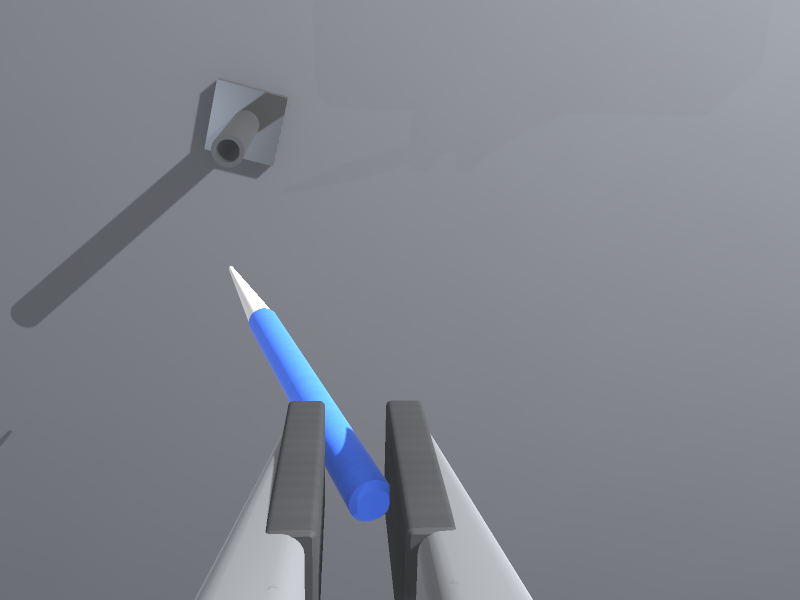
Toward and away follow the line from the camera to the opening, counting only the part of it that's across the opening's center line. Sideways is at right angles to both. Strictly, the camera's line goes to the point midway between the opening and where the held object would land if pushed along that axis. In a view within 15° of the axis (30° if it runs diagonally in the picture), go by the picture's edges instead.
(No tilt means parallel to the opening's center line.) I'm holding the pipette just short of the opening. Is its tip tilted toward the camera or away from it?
Away from the camera.
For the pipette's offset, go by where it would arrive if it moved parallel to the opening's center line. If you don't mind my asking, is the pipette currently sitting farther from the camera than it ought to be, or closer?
farther
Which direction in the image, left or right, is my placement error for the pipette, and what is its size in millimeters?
Right, 14 mm
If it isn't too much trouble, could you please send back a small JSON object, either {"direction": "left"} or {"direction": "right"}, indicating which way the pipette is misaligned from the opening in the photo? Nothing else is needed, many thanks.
{"direction": "right"}
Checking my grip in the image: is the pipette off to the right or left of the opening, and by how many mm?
Right, 14 mm
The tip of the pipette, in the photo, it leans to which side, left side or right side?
left
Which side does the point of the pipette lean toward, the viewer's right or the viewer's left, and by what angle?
The viewer's left, 13°
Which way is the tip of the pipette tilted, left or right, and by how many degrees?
Left, 13 degrees
